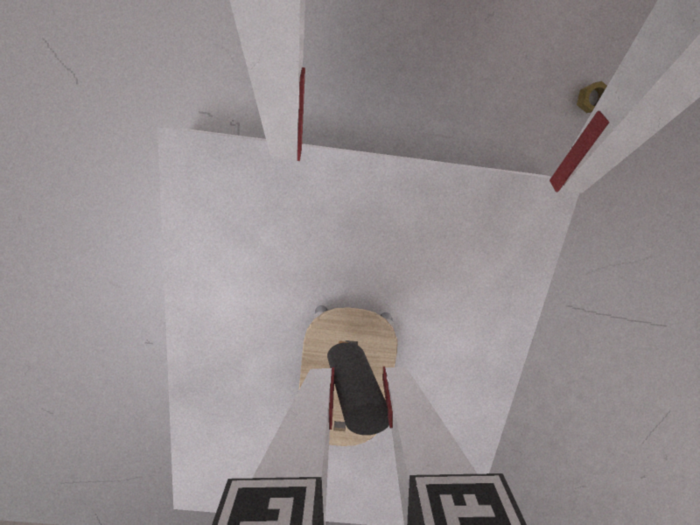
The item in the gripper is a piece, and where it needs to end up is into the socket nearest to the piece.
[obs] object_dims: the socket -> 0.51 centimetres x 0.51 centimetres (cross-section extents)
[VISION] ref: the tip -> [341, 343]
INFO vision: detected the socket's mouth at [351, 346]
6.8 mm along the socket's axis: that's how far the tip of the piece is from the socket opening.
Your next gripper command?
Tilt the piece's rear end 11.8° left, pivoting on its tip. Roll it 11.6° counterclockwise, as seen from its rear end. Shift the piece 3 mm right and 5 mm away from the camera. Then slide it straight in.
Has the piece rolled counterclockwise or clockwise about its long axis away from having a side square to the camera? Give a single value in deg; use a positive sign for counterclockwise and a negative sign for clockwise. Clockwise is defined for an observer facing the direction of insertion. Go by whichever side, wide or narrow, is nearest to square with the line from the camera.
-35.1
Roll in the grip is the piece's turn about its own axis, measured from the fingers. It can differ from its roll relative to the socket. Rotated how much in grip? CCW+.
-19.7°
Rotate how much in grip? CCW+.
+19.7°
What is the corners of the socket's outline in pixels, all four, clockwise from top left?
[345, 340], [358, 341], [356, 352], [343, 351]
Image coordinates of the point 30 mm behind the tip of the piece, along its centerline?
[361, 400]
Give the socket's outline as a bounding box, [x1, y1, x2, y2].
[343, 340, 358, 352]
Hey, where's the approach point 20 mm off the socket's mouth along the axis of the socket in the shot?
[351, 378]
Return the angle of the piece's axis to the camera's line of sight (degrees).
34.1°
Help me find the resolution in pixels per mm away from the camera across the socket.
2.3
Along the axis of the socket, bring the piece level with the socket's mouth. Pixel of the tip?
[342, 334]
